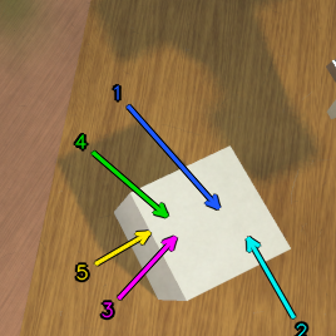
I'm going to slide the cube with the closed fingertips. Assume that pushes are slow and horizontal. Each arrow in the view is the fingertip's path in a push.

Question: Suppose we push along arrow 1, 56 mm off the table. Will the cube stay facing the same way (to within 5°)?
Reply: No
